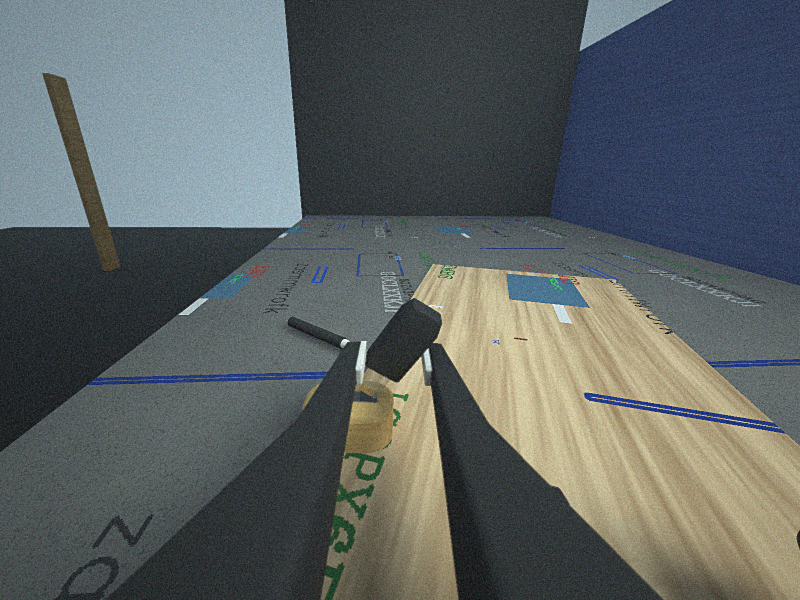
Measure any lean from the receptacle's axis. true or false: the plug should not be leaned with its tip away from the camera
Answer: true
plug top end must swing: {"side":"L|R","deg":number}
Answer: {"side":"L","deg":31}
